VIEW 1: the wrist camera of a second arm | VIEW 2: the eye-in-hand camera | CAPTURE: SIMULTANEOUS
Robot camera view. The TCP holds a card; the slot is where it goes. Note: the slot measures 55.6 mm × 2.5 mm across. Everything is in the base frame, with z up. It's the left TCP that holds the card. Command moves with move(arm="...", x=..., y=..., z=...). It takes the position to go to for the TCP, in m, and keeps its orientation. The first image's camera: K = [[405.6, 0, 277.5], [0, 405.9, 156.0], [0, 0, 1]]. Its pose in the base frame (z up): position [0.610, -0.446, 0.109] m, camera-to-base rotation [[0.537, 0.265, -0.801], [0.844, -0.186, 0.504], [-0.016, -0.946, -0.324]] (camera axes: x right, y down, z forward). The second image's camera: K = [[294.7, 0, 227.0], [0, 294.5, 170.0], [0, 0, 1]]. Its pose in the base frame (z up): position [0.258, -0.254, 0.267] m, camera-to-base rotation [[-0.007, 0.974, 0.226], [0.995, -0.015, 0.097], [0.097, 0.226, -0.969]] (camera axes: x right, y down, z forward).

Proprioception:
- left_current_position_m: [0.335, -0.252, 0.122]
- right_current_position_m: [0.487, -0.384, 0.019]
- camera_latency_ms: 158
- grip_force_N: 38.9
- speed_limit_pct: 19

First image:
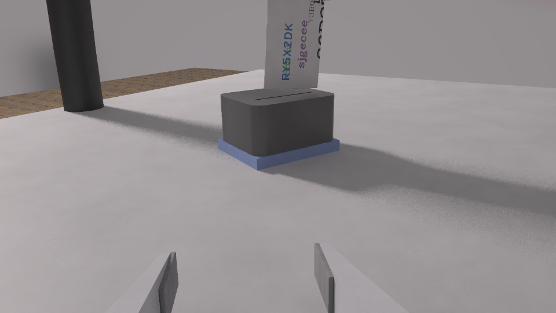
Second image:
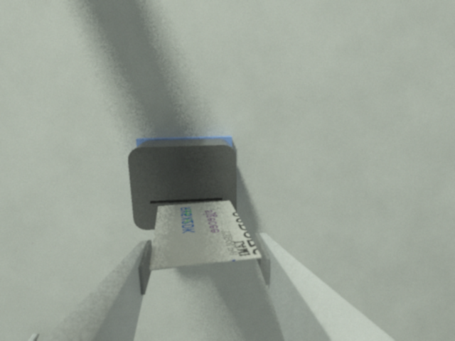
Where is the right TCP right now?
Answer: [0.487, -0.384, 0.019]

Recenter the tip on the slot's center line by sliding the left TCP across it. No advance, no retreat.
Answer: move(arm="left", x=0.334, y=-0.258, z=0.122)

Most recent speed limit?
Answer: 19%
